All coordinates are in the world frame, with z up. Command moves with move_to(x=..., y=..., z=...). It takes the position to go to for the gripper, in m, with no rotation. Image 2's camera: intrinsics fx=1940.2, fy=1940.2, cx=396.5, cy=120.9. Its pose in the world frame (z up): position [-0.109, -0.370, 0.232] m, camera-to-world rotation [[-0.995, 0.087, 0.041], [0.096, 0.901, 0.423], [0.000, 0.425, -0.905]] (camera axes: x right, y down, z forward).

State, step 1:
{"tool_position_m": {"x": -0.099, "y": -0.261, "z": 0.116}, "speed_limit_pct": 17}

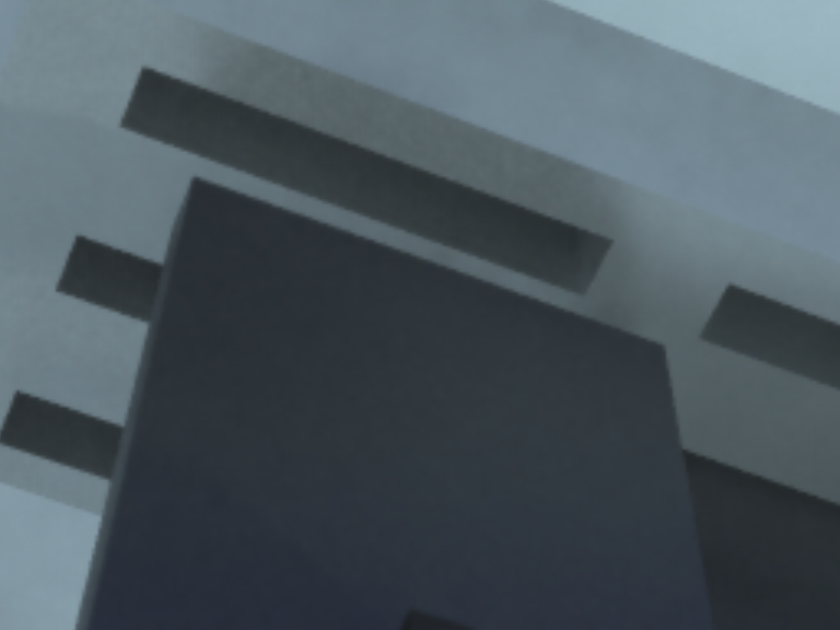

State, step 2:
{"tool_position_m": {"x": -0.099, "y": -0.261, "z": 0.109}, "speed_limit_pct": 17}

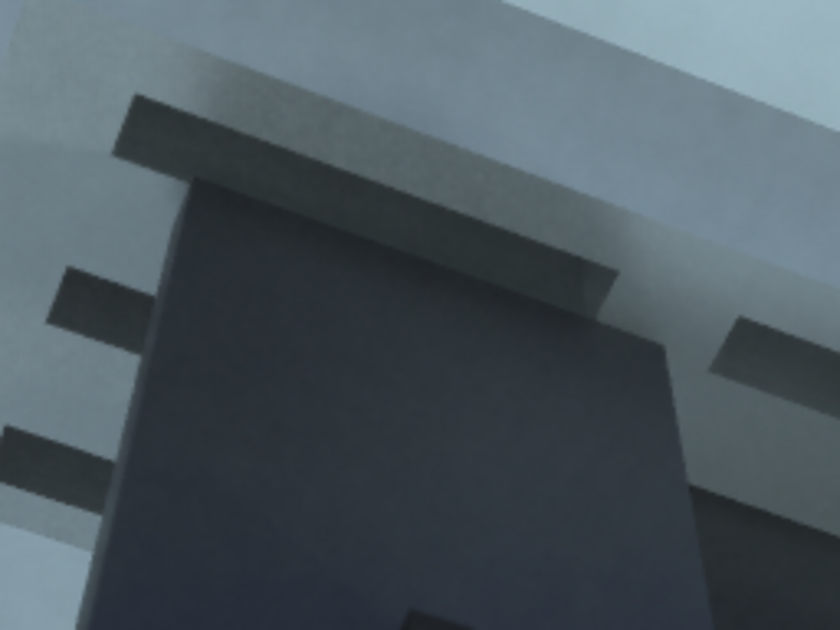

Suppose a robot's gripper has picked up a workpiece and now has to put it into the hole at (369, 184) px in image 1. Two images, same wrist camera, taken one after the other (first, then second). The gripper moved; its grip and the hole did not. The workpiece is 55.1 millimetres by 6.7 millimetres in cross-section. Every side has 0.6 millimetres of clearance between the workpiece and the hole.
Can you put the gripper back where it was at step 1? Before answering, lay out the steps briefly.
Now at {"x": -0.099, "y": -0.261, "z": 0.109}
Move by {"x": 0.000, "y": 0.000, "z": 0.007}
x: -0.099 + 0.000 = -0.099
y: -0.261 + 0.000 = -0.261
z: 0.109 + 0.007 = 0.116
=> move_to(x=-0.099, y=-0.261, z=0.116)
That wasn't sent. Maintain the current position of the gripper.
move_to(x=-0.099, y=-0.261, z=0.109)
